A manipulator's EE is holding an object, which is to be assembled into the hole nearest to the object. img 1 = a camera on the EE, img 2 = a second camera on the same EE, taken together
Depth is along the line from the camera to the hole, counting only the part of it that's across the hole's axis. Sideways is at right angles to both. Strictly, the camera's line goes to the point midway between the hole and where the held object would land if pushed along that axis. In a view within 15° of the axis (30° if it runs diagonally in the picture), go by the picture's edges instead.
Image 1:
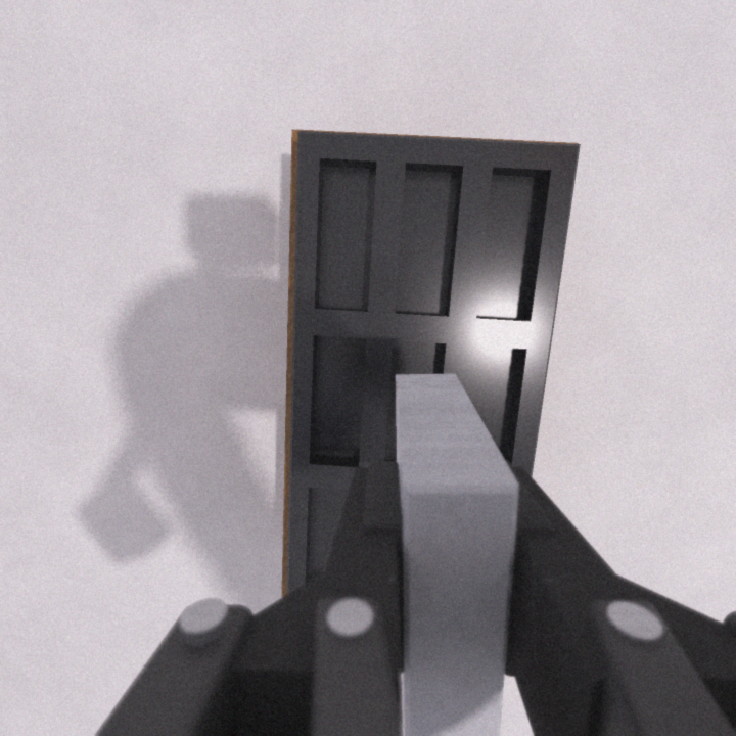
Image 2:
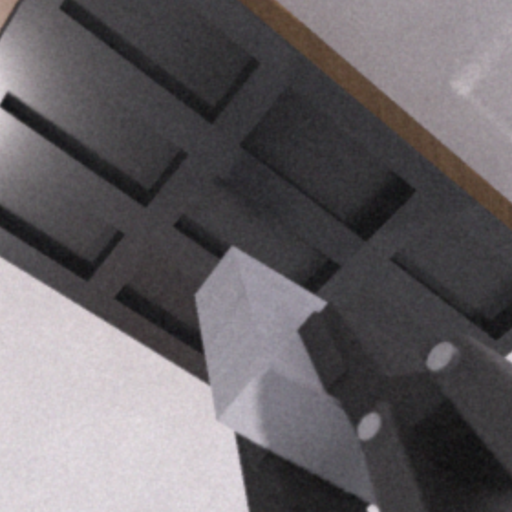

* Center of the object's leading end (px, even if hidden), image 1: (424, 453)
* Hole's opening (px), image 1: (414, 408)
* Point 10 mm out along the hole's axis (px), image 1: (416, 416)
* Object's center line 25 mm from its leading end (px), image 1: (434, 505)
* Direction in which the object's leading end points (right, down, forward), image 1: [0.05, -0.27, 0.96]
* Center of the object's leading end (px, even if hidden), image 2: (289, 314)
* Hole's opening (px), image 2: (258, 247)
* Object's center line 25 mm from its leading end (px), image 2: (309, 364)
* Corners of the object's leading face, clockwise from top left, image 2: (232, 248), (377, 335), (340, 375), (199, 293)
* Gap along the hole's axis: 42.0 mm
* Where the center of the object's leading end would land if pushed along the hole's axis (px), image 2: (255, 245)
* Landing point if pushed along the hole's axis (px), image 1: (414, 411)

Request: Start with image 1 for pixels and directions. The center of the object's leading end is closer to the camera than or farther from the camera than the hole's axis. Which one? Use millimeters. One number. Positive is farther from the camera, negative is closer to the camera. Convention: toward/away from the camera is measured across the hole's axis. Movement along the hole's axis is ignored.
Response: 0.9

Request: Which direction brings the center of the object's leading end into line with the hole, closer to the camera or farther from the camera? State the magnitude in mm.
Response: 0.9 mm closer

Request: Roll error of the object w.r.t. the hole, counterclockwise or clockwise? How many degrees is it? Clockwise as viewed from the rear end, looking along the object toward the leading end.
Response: 5° counterclockwise

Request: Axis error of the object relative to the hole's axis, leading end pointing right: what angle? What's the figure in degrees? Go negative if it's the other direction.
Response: 1

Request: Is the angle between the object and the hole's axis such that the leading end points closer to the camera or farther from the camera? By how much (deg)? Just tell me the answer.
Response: 4° closer

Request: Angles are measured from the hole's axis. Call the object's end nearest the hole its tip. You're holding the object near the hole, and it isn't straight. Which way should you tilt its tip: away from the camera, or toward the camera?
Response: away
